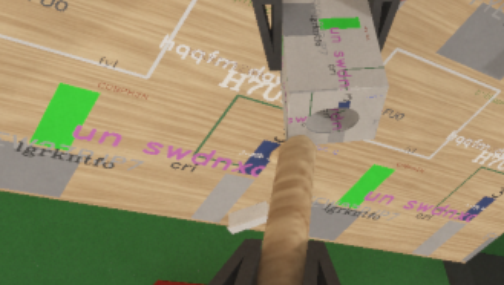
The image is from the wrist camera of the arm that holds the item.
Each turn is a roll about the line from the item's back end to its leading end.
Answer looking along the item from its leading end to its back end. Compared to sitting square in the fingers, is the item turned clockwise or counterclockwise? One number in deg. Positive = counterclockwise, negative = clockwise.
-22.3
